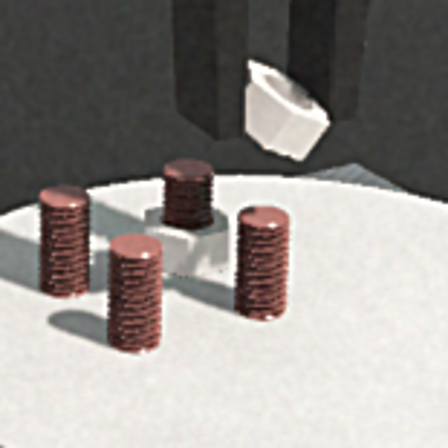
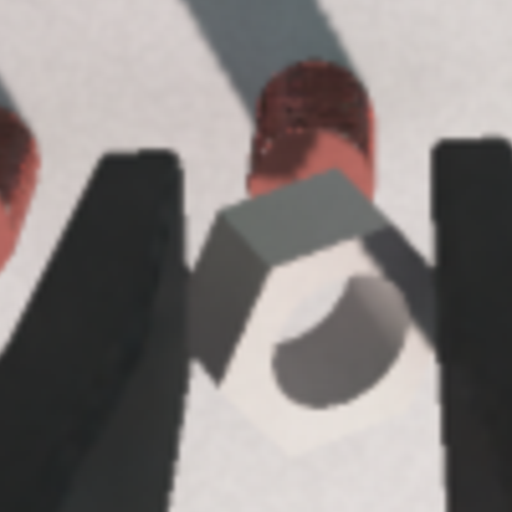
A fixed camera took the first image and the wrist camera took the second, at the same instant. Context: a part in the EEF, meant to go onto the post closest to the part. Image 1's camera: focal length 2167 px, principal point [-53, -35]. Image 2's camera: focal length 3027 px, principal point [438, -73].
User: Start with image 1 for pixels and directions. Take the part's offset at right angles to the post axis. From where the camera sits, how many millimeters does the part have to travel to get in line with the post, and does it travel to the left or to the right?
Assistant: 1 mm, to the right

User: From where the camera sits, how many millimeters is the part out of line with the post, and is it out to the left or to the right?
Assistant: 1 mm, to the left

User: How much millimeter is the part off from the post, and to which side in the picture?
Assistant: 1 mm to the left

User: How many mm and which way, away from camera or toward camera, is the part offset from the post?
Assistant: 1 mm toward the camera.

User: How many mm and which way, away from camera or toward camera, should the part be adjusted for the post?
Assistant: 1 mm away from the camera.

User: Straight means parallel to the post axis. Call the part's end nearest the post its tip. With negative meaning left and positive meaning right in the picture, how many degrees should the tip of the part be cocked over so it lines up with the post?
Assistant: 32°
